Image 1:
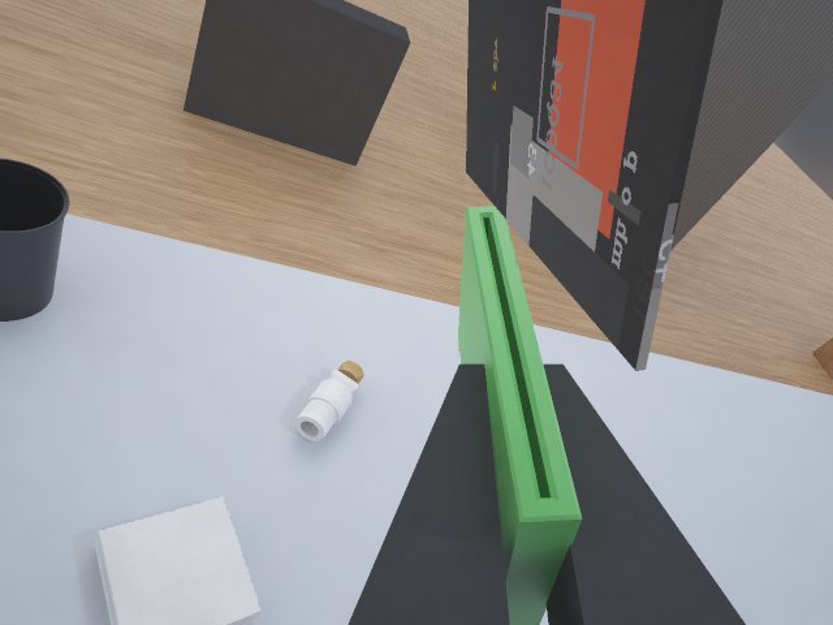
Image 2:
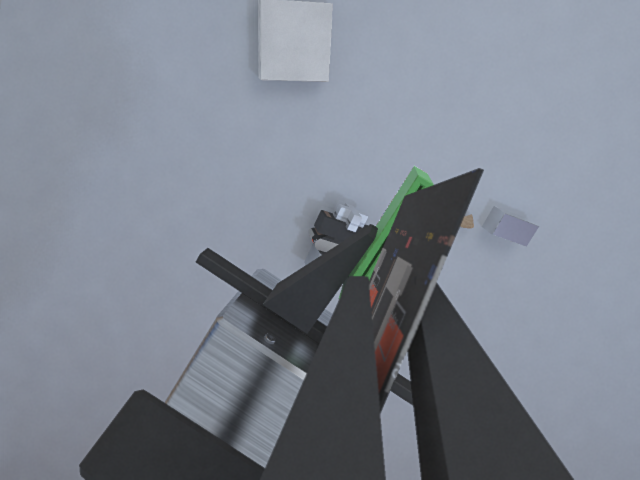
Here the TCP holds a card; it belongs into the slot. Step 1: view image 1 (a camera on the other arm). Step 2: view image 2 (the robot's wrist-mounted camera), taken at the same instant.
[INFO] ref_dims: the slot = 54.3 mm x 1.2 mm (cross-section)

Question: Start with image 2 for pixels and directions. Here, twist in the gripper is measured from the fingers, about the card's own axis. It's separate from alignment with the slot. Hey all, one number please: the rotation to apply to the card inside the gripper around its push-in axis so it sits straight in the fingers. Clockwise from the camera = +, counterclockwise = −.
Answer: -22.0°
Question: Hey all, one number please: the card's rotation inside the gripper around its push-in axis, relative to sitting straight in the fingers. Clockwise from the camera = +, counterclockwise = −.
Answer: 22.0°
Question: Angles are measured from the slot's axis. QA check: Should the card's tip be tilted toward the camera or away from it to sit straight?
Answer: The tip should be tilted 12.9° toward the camera.
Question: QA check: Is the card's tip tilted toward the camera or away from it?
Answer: The tip is tilted 12.9° away from the camera.
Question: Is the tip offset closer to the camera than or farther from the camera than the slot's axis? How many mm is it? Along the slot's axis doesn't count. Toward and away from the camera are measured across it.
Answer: Farther, 3 mm
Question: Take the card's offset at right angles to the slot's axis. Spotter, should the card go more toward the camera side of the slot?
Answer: Yes
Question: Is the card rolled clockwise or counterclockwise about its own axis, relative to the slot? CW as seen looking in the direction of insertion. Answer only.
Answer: Counterclockwise
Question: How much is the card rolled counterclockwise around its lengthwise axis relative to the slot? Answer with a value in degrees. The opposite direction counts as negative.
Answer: 8.6
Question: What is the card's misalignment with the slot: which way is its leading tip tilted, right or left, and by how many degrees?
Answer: Left, 5.8 degrees
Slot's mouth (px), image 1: [509, 323]
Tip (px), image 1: [527, 241]
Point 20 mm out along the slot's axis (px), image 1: [526, 211]
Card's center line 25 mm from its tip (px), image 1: [544, 10]
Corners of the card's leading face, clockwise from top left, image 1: [468, 176], [473, 175], [636, 361], [626, 363]
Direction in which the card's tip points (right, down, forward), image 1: [0.02, 0.86, 0.51]
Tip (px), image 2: [376, 265]
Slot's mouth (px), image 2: [383, 244]
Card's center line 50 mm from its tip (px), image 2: [393, 285]
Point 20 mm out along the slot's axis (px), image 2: [382, 259]
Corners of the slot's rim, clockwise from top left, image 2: [418, 187], [421, 189], [351, 296], [349, 295]
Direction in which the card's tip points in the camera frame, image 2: [0.03, -0.04, 1.00]
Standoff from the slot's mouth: 18 mm
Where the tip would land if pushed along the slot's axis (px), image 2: [378, 251]
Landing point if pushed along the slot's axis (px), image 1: [511, 342]
